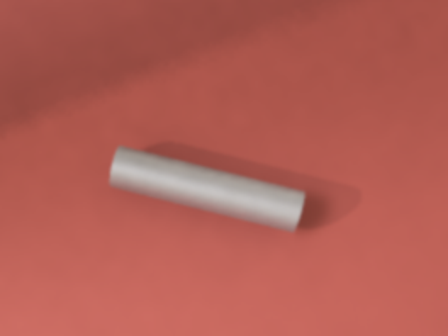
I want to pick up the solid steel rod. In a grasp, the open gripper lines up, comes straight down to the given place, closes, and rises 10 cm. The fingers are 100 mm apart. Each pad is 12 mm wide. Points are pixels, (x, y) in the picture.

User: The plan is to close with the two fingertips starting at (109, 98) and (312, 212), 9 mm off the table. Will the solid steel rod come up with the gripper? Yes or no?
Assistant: No
